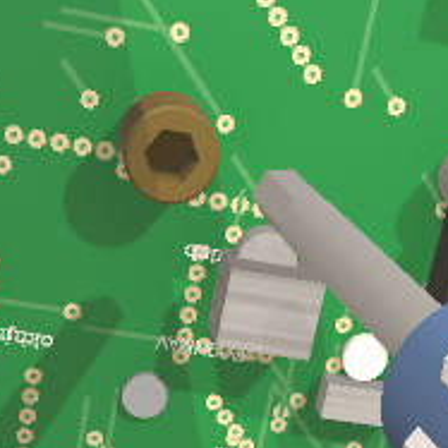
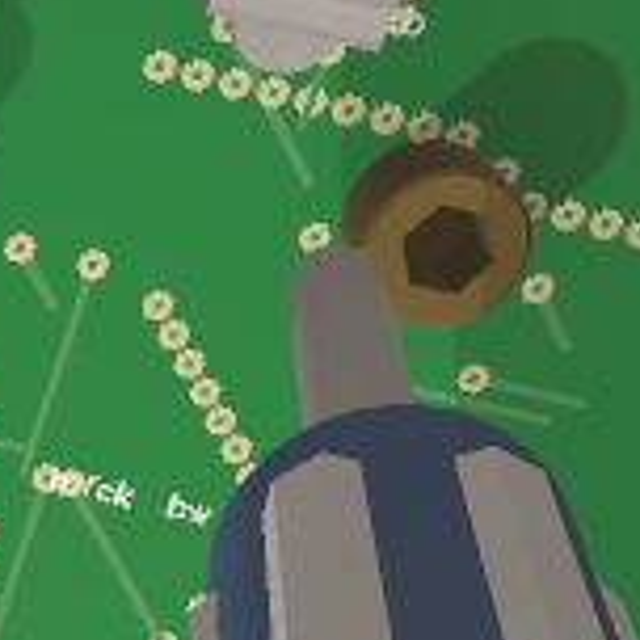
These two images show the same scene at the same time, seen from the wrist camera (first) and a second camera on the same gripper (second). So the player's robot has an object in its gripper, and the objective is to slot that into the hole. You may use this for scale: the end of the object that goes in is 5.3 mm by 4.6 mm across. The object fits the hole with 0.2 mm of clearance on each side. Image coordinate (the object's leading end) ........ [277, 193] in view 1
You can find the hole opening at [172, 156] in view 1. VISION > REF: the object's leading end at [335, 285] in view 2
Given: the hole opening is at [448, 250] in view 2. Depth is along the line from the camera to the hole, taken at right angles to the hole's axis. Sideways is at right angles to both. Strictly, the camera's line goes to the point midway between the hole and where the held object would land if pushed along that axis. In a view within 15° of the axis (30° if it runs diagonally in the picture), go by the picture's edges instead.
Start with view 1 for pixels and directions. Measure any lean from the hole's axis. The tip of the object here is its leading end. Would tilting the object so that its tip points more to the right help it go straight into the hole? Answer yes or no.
yes

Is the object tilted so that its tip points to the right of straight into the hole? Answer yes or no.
no
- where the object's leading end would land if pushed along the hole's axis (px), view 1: [259, 163]

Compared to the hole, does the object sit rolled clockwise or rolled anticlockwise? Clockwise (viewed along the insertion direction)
anticlockwise

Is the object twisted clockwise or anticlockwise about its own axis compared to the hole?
anticlockwise
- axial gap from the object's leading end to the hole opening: 12.0 mm
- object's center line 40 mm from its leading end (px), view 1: [426, 340]
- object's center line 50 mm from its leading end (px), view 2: [389, 571]
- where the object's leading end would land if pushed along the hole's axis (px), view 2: [299, 230]

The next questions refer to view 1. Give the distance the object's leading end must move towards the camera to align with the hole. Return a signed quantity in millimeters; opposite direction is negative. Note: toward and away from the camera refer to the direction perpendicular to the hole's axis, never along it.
+5.0

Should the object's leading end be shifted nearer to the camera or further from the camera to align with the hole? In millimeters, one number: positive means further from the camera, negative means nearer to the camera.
-5.0
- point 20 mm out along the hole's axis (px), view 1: [194, 208]
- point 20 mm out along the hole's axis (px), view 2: [526, 348]

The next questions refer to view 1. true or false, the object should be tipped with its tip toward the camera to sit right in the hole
false

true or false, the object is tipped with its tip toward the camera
true

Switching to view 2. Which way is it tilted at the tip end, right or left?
right

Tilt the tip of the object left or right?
Left

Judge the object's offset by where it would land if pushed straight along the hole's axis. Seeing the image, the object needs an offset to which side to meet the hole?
The right

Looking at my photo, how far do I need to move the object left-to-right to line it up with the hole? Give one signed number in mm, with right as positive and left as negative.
+9.0 mm

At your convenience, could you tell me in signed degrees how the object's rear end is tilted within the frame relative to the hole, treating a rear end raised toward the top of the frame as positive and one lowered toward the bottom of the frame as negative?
+2°
